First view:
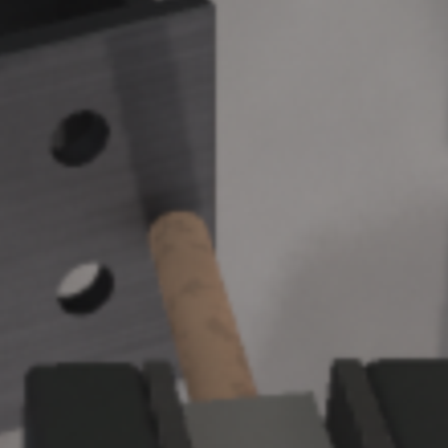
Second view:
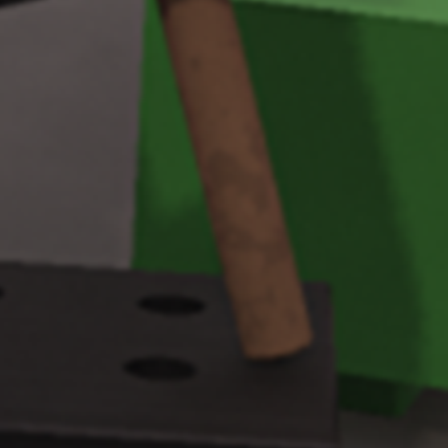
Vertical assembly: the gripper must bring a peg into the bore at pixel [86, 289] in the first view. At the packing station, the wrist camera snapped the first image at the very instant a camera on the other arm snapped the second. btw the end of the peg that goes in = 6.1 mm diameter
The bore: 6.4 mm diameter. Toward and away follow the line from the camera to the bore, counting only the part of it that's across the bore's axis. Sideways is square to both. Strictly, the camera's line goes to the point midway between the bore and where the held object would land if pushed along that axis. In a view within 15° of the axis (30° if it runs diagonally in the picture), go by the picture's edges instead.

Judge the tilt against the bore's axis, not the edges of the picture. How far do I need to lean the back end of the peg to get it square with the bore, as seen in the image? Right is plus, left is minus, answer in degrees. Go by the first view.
14°
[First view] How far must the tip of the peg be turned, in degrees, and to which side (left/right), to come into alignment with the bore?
14 degrees, left
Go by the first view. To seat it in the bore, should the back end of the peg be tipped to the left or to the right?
right
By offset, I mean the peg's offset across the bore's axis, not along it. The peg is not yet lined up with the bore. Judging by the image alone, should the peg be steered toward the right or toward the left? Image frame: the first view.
Toward the left
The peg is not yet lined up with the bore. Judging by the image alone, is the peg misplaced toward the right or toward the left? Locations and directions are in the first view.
Toward the right
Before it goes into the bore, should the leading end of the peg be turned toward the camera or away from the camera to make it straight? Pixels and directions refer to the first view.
toward
